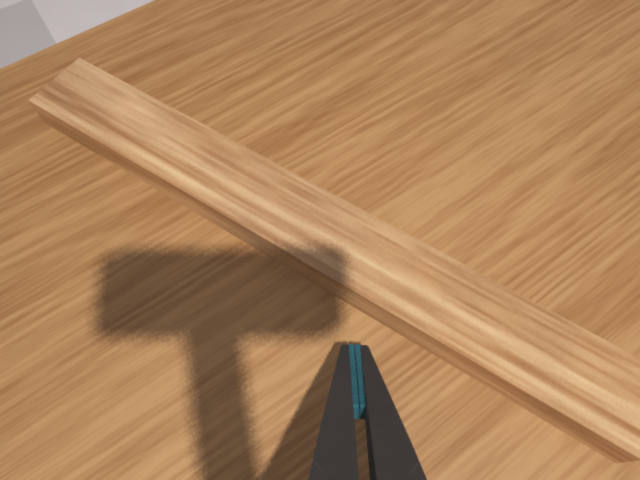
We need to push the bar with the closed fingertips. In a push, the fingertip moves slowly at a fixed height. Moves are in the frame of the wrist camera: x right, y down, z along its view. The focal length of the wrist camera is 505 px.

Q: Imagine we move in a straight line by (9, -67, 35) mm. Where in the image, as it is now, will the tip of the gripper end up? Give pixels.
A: (372, 162)

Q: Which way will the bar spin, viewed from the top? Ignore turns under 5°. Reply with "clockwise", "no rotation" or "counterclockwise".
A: counterclockwise
